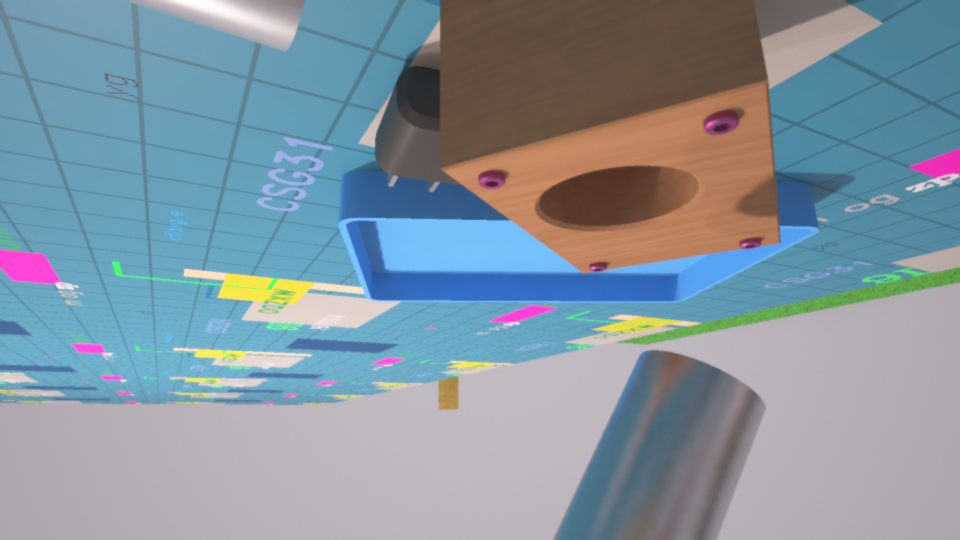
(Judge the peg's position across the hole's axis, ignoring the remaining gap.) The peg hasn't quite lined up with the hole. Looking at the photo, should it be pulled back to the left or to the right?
It should be pulled back to the left.
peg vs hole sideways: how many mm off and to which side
10 mm, right
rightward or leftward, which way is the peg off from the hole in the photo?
rightward
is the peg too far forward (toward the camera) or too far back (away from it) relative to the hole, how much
too far back, 16 mm
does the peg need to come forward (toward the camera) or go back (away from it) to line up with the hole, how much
forward, 16 mm
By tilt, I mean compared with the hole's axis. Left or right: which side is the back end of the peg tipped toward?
Left
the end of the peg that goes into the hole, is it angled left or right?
right
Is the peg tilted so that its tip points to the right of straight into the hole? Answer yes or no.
yes
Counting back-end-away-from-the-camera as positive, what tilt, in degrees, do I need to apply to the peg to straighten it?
15 degrees
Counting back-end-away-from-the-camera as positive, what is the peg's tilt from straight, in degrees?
-15 degrees
